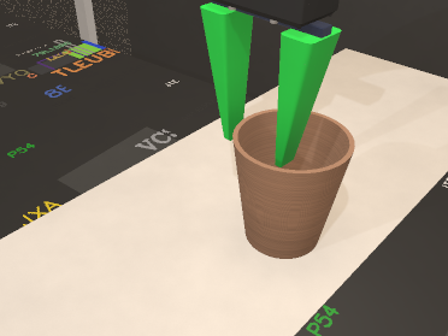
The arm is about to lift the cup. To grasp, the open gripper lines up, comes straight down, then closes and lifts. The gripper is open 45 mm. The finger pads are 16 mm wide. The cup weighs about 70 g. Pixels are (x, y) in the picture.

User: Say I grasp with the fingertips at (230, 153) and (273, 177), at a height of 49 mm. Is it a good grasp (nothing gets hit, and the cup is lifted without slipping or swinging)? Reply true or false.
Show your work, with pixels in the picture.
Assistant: Way in: clear.
The fingers overlap it by 41 mm from their tips.
Width at the pads: 9 mm
Once gripped, the pads press on it about 10° from head-on.
Weight: about 70 g
Center of mass: (286, 191), 37 mm horizontally from the middle of where it's gripped
The pads can hold that.
Answer: true
